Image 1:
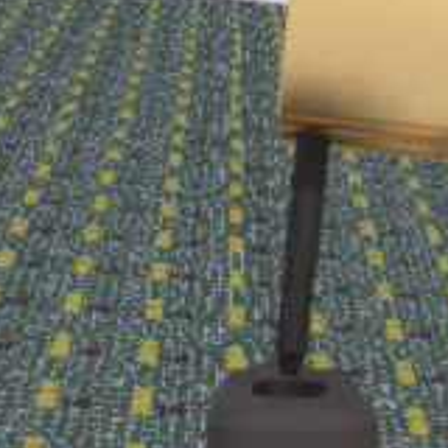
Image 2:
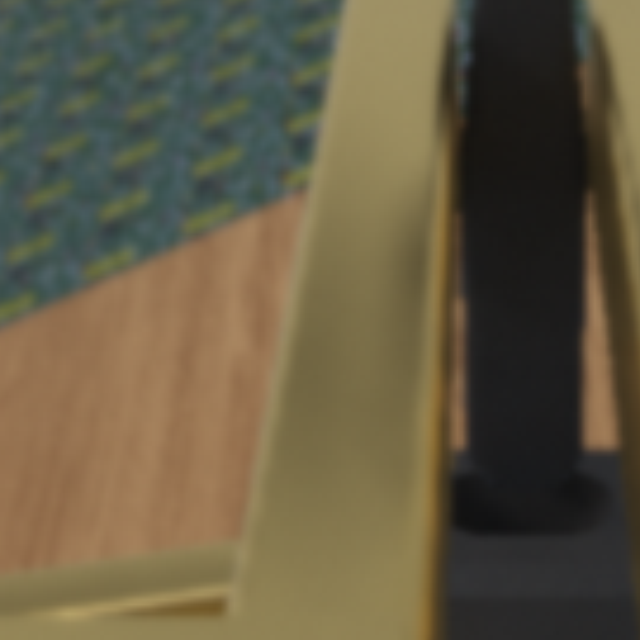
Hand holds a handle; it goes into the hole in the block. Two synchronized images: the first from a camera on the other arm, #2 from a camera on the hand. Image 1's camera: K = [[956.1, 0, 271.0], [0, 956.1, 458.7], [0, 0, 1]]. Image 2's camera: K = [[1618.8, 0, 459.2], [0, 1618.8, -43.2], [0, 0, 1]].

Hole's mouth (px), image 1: (289, 388)
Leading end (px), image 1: (288, 373)
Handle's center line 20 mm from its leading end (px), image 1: (301, 241)
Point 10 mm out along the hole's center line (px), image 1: (290, 323)
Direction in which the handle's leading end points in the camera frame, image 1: [-0.10, 0.97, 0.23]
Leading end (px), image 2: (524, 481)
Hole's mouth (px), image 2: (524, 501)
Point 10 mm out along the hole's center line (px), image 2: (524, 420)
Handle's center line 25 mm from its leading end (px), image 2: (523, 283)
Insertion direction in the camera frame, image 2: [0.02, 0.96, 0.29]
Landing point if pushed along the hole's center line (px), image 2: (524, 500)
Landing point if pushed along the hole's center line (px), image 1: (288, 388)
